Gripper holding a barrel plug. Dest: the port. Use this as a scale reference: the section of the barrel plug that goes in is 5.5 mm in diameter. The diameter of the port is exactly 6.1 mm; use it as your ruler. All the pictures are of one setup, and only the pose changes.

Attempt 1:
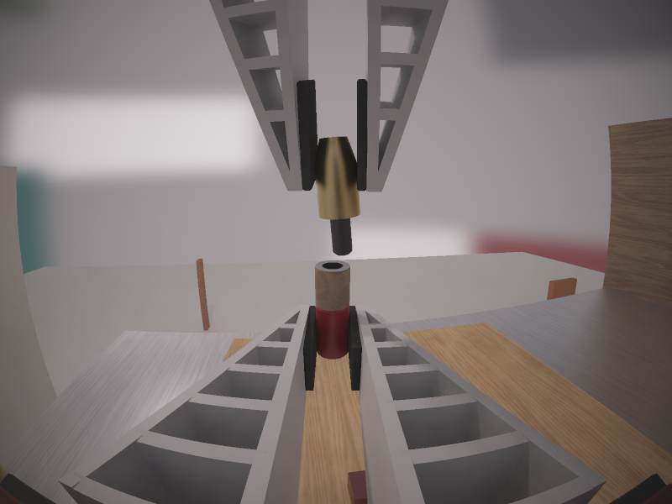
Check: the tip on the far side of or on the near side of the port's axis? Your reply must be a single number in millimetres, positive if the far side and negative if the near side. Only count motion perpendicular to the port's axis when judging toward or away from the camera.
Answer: -2.1
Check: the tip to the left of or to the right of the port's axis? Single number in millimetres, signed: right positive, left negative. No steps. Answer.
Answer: 2.9
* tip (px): x=342, y=253
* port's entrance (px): x=332, y=265

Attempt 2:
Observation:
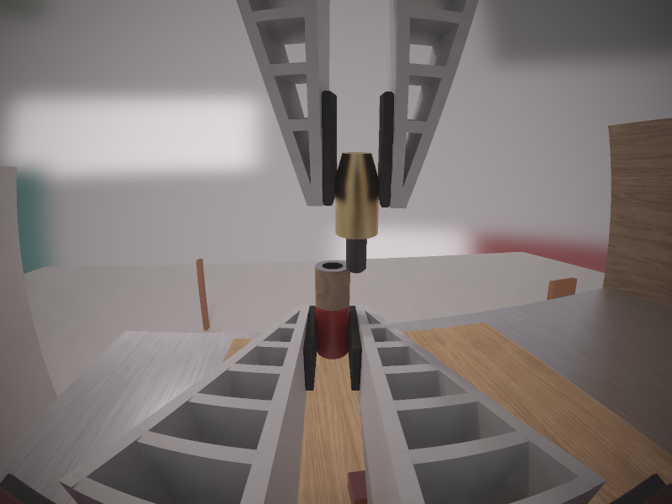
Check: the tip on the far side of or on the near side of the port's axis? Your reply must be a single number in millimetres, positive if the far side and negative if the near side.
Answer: -4.4
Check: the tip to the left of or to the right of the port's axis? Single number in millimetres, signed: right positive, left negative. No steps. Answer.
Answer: 6.7
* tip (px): x=356, y=270
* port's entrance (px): x=332, y=265

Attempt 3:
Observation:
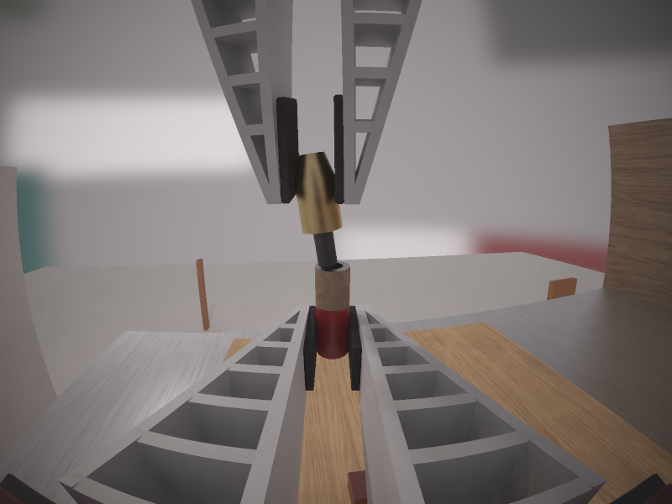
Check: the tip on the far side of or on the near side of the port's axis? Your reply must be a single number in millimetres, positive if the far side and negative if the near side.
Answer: -1.5
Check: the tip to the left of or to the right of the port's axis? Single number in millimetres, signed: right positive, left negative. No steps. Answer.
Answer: -1.2
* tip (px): x=328, y=266
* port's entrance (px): x=332, y=265

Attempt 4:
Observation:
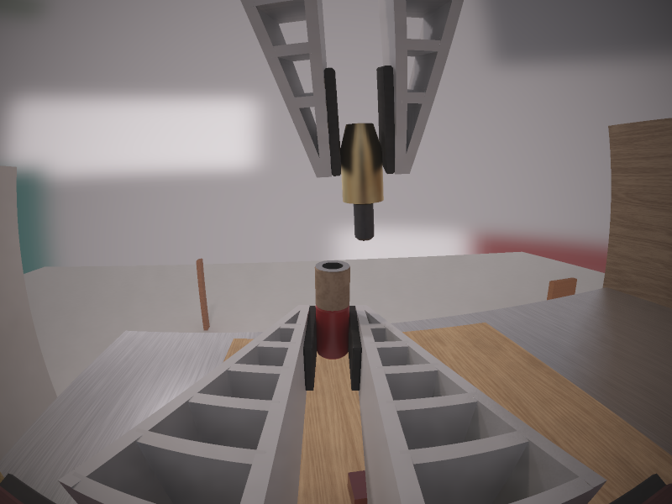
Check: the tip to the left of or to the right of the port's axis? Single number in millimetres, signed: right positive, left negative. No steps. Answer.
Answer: 9.0
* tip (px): x=364, y=238
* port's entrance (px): x=332, y=265

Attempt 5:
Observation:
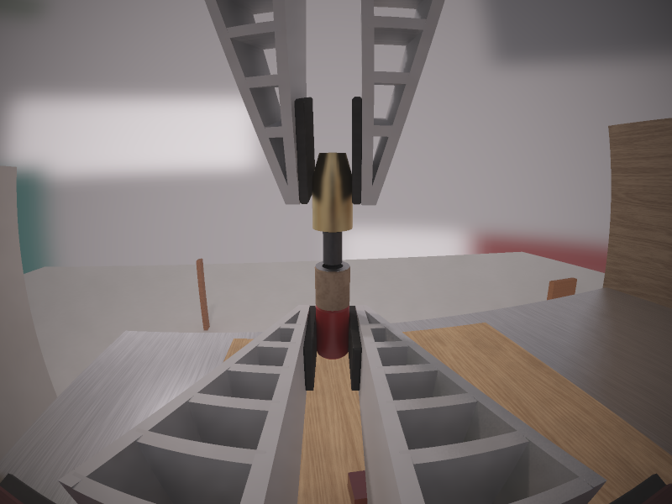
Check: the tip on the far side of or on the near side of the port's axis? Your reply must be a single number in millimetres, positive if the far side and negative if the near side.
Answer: 0.0
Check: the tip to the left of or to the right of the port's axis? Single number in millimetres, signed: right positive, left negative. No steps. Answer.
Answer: 0.0
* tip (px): x=332, y=264
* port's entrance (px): x=332, y=265

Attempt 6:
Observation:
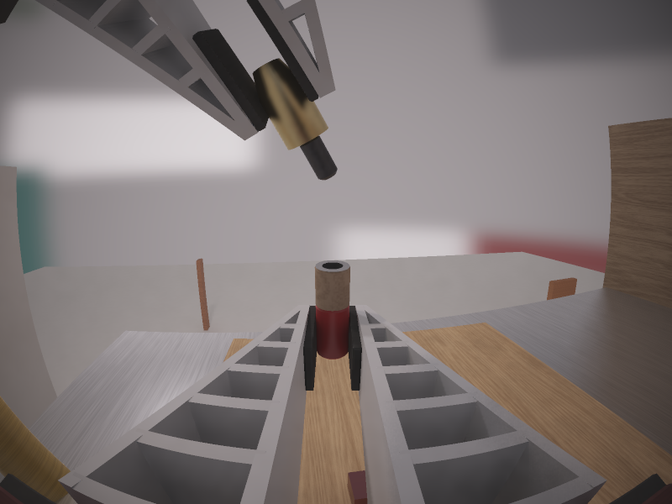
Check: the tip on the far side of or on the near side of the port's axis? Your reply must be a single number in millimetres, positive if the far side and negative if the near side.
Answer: -6.2
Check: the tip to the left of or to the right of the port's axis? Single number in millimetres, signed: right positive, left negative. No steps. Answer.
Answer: -0.8
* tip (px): x=329, y=176
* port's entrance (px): x=332, y=265

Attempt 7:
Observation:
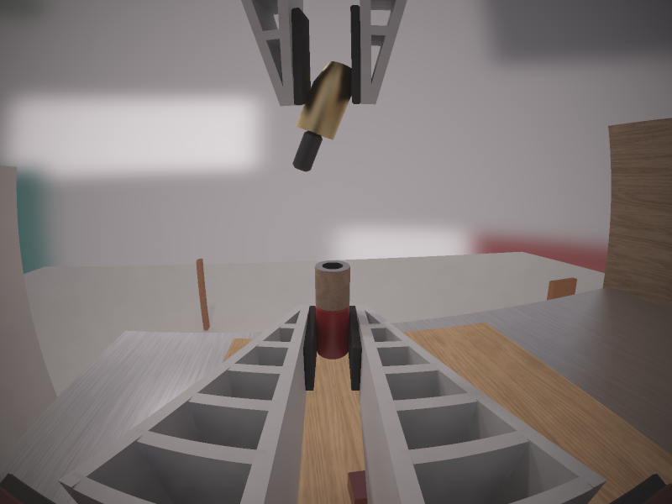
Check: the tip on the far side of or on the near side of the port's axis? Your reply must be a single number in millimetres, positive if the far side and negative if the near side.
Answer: 3.7
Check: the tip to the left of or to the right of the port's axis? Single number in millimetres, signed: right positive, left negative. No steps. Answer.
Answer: -8.8
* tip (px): x=300, y=169
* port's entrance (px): x=332, y=265

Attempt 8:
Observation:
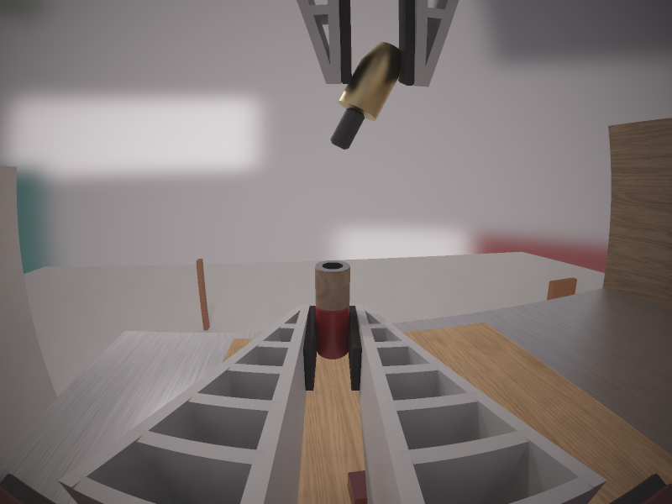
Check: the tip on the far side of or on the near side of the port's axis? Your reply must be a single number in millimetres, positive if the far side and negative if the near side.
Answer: -0.8
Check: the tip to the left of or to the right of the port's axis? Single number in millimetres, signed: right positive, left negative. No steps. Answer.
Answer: 1.5
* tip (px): x=338, y=146
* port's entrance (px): x=332, y=265
